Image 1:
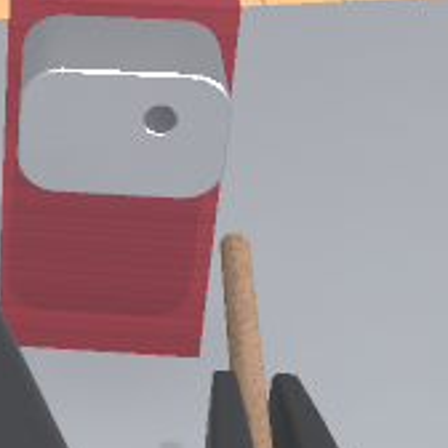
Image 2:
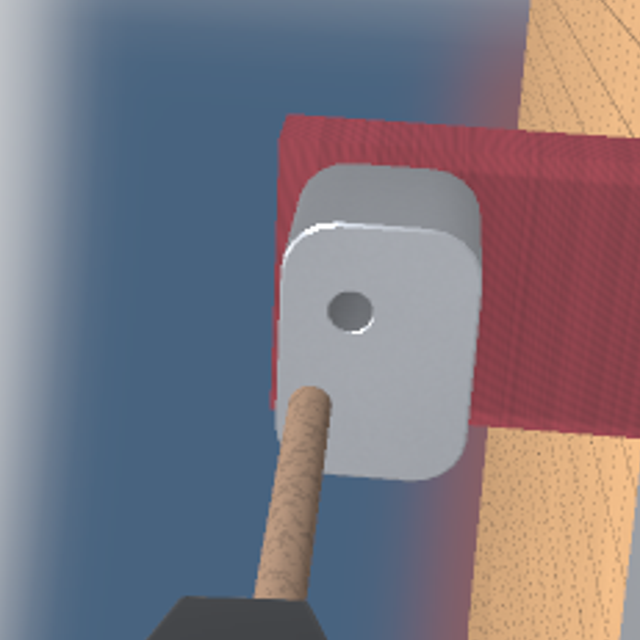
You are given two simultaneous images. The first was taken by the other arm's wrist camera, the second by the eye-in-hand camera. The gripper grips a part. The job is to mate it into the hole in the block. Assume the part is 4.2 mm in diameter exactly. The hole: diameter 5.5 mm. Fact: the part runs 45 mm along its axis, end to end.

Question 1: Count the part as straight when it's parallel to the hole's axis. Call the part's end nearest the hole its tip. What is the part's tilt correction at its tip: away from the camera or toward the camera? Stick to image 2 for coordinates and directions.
The tip needs 3° away from the camera.
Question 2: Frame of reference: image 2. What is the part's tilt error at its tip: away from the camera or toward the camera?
The tip is off by 3° toward the camera.
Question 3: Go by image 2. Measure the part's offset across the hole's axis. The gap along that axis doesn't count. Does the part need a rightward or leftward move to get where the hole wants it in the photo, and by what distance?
Rightward, 2.6 mm
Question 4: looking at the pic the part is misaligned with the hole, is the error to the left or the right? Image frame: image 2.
to the left
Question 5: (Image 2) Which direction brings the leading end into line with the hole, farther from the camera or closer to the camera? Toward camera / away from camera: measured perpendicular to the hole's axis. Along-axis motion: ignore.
Farther
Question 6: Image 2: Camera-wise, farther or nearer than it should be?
Nearer
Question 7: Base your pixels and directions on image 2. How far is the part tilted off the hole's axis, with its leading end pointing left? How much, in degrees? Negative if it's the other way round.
1
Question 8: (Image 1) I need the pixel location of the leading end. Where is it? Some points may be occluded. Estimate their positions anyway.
[234, 244]
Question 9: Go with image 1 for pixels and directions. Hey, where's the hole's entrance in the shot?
[160, 120]
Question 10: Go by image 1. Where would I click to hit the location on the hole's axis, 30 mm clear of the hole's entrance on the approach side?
[172, 219]
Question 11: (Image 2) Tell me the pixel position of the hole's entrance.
[350, 312]
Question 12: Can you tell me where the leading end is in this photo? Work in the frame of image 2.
[310, 404]
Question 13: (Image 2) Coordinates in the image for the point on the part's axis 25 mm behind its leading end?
[285, 562]
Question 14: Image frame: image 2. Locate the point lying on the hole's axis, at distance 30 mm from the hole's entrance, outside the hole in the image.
[331, 435]
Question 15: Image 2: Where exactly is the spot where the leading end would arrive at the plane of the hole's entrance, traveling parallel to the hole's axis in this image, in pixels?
[339, 250]
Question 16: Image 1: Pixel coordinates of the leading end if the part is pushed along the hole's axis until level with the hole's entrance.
[210, 113]
